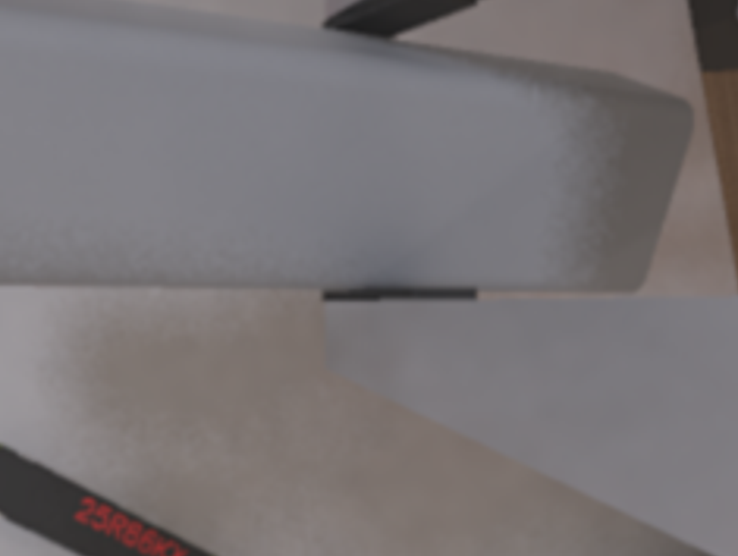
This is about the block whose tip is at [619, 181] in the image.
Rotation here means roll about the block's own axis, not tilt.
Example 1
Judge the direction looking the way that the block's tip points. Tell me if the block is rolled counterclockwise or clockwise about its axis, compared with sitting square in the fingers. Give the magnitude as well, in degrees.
24 degrees clockwise
